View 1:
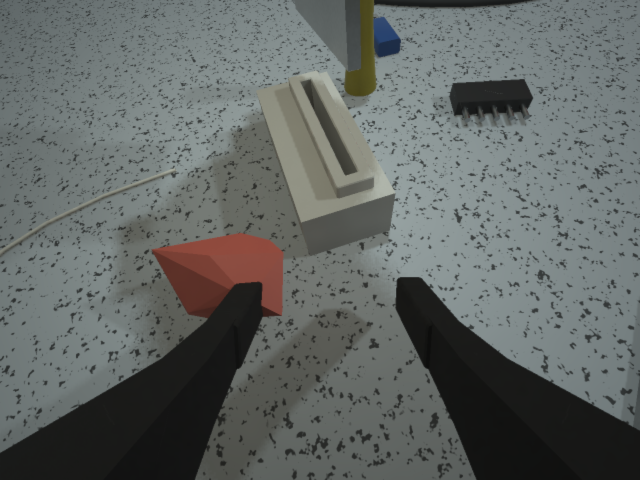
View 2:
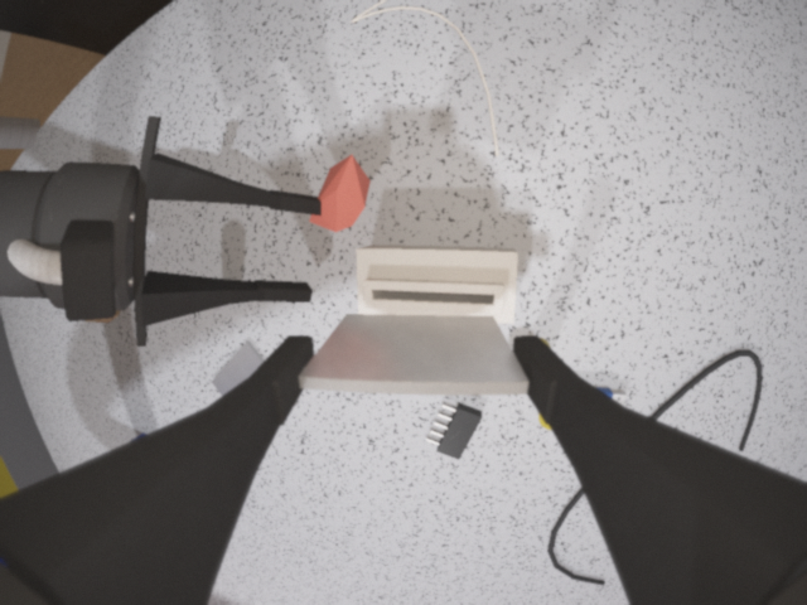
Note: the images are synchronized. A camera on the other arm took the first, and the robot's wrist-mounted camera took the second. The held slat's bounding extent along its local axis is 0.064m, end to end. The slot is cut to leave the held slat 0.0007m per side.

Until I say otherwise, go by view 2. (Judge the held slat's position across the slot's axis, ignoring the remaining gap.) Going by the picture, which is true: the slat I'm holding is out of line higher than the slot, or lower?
lower
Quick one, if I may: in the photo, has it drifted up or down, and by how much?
Down, 2.2 mm
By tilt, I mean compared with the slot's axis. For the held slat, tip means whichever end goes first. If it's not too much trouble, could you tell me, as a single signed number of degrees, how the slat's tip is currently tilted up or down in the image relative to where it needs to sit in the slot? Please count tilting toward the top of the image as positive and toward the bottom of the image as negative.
+2°
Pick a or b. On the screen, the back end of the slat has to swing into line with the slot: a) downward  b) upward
b
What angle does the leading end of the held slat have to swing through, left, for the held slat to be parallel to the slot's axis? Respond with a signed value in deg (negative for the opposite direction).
-8
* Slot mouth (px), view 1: x=325, y=120
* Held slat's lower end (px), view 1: x=322, y=33
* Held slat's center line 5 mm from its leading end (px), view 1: x=321, y=17
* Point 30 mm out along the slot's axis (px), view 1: x=318, y=54
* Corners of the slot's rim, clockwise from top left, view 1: x=300, y=80, x=310, y=78, x=357, y=170, x=344, y=174
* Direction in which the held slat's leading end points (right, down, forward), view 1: [0.09, 0.63, 0.77]
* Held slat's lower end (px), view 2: x=419, y=319
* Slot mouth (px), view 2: x=431, y=297
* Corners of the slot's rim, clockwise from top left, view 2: x=371, y=289, x=494, y=294, x=493, y=304, x=372, y=299
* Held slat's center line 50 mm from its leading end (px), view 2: x=414, y=367
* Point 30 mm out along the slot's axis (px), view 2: x=422, y=310
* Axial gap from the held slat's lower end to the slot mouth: 36.8 mm
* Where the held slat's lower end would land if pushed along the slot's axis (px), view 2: x=431, y=301
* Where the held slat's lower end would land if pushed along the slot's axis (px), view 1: x=330, y=119
